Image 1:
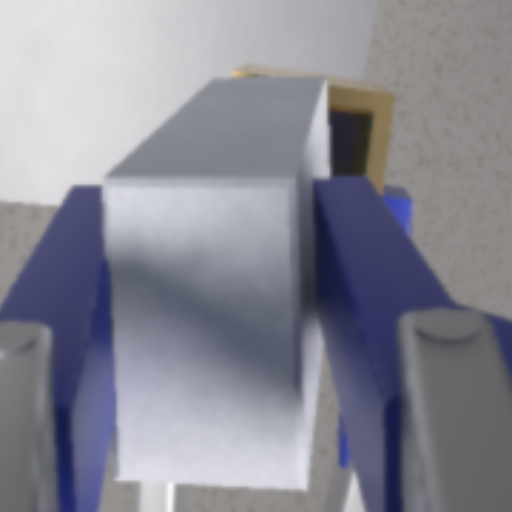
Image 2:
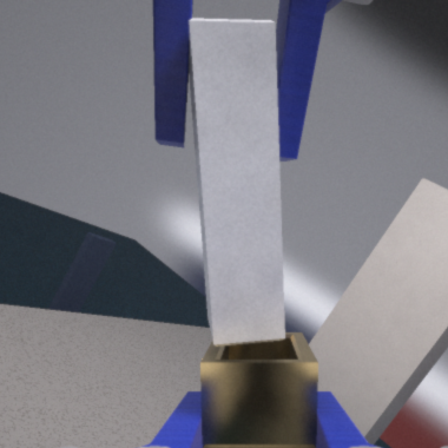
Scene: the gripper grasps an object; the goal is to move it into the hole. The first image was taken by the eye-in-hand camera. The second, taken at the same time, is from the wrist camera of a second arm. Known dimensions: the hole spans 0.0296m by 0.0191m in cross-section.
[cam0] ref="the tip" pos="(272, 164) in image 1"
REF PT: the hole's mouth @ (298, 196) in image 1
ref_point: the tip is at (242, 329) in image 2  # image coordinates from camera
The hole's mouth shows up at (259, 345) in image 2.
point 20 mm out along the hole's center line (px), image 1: (296, 218)
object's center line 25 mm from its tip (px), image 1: (256, 204)
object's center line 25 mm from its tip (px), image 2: (237, 239)
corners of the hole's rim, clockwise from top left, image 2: (228, 334), (290, 334), (299, 358), (219, 358)
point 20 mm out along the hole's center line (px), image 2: (259, 271)
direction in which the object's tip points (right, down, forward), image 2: [0.05, 0.97, 0.24]
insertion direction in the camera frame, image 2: [0.00, 0.99, 0.15]
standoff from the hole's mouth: 3.5 mm
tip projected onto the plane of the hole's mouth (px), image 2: (242, 341)
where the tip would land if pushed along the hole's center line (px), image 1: (273, 161)

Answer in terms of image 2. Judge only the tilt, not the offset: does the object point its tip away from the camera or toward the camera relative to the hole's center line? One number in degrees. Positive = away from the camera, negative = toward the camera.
5

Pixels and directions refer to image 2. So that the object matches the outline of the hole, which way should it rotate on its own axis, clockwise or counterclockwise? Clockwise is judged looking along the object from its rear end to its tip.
clockwise

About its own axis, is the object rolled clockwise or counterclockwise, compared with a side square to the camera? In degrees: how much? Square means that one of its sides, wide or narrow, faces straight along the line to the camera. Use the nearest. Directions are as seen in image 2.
counterclockwise, 7°

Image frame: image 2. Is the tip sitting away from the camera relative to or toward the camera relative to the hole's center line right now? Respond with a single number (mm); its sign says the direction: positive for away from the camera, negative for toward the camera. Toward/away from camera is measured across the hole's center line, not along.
5.0

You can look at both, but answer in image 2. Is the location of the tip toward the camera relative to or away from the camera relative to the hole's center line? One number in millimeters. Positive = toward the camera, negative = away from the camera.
-5.0

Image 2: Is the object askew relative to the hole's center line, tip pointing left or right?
right

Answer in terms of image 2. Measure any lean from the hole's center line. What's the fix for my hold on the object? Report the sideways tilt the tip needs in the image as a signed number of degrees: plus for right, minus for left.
-3°
